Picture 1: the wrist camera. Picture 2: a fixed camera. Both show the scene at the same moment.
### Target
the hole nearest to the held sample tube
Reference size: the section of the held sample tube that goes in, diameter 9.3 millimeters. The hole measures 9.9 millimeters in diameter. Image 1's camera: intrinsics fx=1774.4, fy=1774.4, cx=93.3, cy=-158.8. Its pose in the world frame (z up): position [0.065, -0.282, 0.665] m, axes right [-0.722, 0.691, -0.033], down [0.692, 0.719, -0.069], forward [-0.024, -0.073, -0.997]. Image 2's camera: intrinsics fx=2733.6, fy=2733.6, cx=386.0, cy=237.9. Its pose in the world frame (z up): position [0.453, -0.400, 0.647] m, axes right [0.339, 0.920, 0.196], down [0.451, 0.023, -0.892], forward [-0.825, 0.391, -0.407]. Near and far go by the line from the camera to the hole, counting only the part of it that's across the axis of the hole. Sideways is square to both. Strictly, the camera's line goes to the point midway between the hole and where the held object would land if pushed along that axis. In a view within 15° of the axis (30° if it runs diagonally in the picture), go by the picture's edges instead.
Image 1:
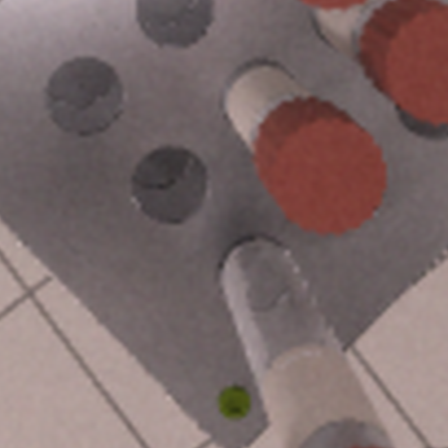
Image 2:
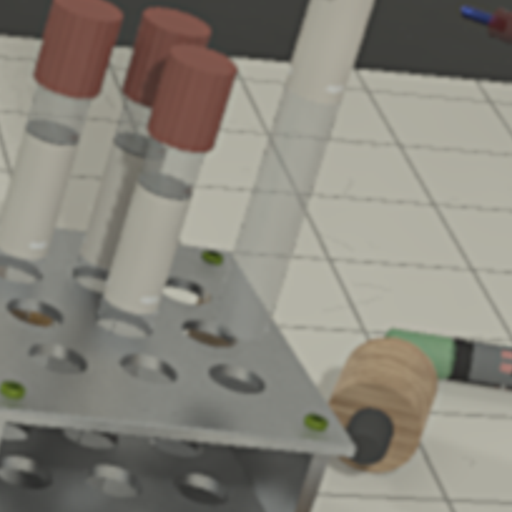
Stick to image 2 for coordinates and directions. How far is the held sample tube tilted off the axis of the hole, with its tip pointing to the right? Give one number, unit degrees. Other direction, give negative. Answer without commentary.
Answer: 0
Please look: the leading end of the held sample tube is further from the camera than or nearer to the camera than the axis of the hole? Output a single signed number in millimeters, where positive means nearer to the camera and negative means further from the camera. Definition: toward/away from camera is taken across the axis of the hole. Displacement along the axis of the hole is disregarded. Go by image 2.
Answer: 0.2
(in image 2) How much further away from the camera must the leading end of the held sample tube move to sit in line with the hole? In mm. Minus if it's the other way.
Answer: 0.2
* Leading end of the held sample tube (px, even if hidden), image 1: (259, 276)
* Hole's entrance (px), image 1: (256, 273)
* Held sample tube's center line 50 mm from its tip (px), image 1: (321, 416)
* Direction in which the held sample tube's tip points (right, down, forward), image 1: [-0.02, -0.02, 1.00]
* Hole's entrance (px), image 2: (236, 379)
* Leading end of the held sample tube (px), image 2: (239, 327)
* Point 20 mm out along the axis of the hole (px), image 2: (271, 272)
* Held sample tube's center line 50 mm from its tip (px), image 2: (325, 52)
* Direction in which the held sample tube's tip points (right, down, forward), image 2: [-0.29, 0.88, 0.38]
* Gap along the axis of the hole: 9.0 mm
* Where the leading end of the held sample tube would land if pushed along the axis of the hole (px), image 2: (223, 375)
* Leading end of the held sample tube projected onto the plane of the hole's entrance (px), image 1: (249, 257)
